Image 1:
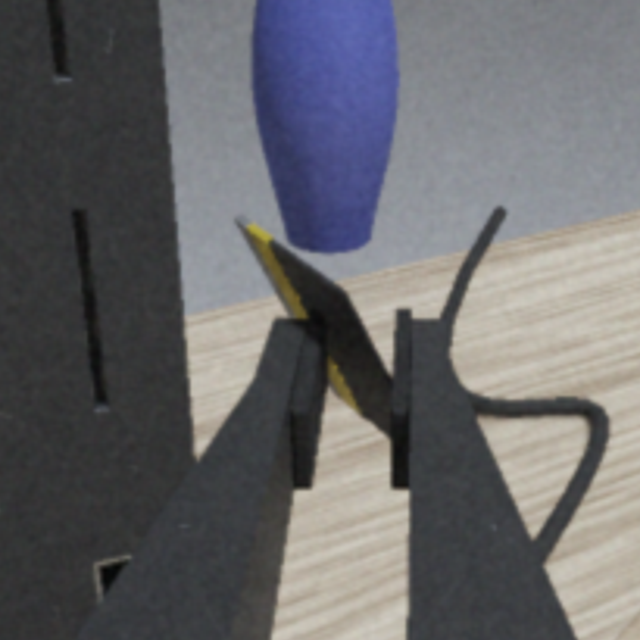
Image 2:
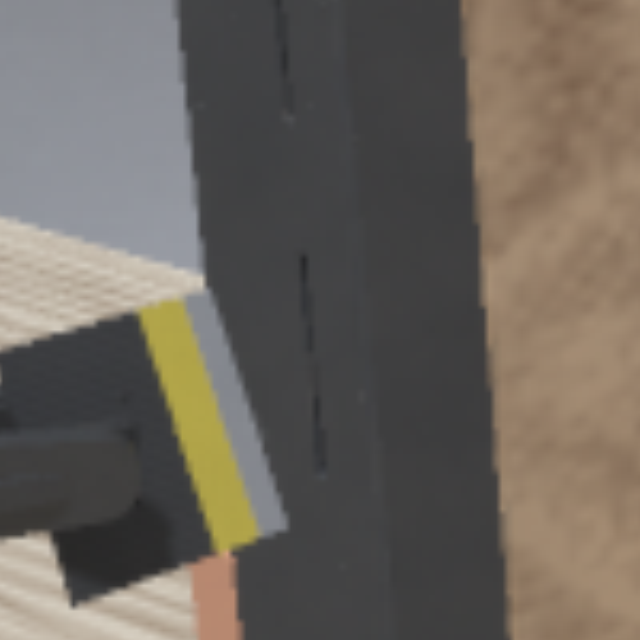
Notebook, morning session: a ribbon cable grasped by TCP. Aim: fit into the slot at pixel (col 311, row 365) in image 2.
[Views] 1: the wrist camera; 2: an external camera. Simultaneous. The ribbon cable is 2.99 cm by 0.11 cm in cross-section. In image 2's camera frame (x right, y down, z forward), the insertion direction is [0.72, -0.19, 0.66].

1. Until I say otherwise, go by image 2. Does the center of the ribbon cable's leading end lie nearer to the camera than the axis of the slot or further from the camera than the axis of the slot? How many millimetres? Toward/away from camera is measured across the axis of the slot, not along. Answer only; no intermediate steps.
23 mm nearer
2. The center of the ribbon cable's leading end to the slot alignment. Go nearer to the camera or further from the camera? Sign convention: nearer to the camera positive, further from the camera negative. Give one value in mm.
-23
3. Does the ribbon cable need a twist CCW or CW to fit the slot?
It needs a 25° twist CW.
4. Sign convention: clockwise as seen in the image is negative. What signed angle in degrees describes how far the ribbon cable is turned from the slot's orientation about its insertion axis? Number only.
25
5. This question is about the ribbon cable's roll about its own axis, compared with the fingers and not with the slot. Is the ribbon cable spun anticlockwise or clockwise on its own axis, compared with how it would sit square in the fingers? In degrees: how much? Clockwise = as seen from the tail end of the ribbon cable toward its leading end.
25 degrees anticlockwise
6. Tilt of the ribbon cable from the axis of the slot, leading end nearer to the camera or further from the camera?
Further
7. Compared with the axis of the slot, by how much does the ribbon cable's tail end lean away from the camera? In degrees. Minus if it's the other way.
-6
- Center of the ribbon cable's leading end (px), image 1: (287, 307)
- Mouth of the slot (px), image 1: (90, 314)
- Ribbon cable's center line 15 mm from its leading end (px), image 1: (340, 348)
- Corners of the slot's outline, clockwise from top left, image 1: (72, 212), (84, 210), (107, 408), (96, 410)
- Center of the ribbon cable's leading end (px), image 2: (246, 408)
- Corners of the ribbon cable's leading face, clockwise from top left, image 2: (205, 291), (210, 289), (287, 526), (282, 527)
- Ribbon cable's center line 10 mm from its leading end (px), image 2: (175, 432)
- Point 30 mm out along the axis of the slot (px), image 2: (97, 432)
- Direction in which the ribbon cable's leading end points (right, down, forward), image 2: [0.65, -0.18, 0.74]
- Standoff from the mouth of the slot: 21 mm
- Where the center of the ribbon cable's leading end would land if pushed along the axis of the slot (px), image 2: (400, 359)
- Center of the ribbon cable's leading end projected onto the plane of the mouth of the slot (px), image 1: (239, 249)
